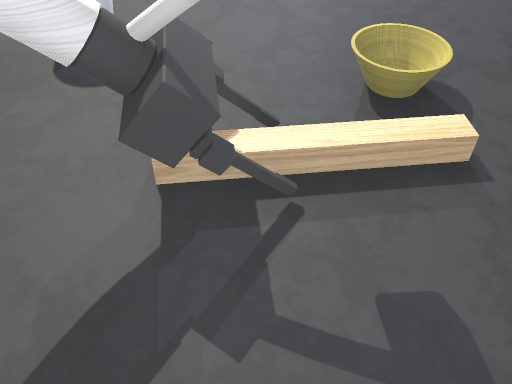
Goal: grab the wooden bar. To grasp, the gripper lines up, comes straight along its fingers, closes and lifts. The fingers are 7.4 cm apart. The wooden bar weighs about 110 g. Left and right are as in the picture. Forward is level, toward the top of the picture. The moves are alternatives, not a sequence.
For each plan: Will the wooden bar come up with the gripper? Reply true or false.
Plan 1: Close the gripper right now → true
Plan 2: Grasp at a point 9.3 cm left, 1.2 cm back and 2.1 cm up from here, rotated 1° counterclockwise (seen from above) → false
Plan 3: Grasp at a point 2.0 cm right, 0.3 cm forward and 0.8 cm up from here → true
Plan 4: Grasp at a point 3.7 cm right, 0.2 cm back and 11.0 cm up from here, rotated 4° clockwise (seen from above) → false
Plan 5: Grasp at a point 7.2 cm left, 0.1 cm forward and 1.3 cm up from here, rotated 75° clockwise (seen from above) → false
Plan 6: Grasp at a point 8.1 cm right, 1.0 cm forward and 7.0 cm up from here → false
